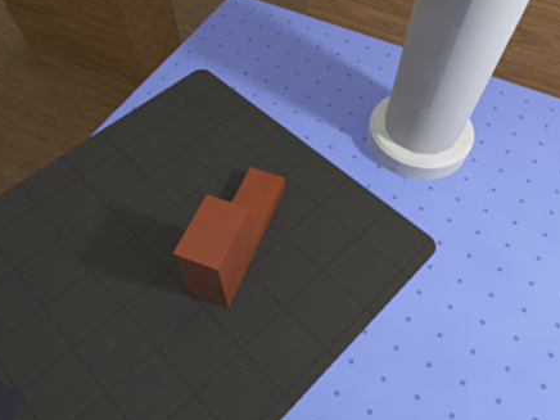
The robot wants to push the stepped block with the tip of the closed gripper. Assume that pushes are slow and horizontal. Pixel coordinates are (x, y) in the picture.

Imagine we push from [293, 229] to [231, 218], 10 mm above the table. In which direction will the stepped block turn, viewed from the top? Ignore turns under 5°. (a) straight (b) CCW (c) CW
b
